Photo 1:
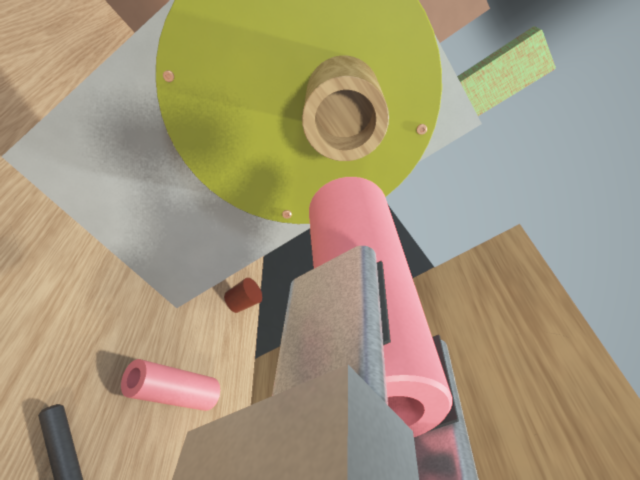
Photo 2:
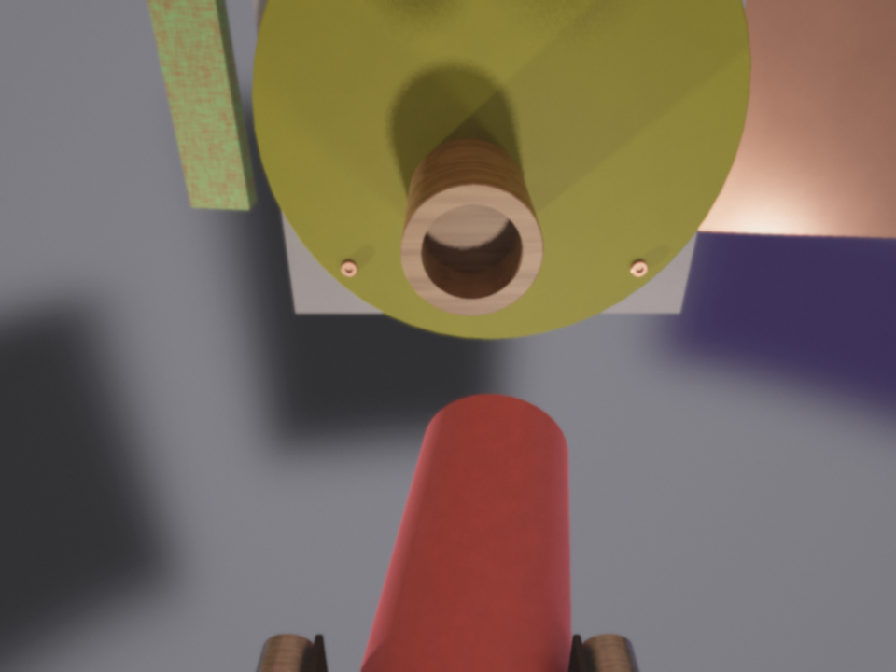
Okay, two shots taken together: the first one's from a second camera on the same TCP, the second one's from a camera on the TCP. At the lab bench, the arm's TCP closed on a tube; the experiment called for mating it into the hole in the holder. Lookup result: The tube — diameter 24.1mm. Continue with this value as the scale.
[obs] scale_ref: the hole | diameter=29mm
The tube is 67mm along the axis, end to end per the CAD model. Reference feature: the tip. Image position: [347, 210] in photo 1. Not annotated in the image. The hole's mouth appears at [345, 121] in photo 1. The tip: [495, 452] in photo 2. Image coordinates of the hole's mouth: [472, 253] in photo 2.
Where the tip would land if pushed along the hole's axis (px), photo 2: [475, 247]

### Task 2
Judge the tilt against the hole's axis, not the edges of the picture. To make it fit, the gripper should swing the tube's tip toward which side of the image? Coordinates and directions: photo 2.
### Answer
Left

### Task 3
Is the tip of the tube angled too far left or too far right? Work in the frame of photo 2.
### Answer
Too far right
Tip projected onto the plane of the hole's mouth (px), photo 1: [341, 121]
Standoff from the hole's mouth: 86 mm
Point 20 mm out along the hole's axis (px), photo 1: [347, 135]

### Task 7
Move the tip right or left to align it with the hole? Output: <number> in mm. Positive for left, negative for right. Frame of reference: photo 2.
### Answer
+1

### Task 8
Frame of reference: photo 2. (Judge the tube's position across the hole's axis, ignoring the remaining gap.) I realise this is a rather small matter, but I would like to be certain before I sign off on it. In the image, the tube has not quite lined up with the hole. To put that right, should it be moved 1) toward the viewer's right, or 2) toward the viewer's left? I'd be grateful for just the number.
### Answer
2
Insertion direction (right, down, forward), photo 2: [0.00, -0.51, 0.86]
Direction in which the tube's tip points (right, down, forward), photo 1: [-0.07, -0.63, 0.77]
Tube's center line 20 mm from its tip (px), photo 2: [482, 547]
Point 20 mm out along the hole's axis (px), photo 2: [474, 285]

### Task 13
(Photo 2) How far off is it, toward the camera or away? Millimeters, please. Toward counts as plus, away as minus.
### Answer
+2 mm
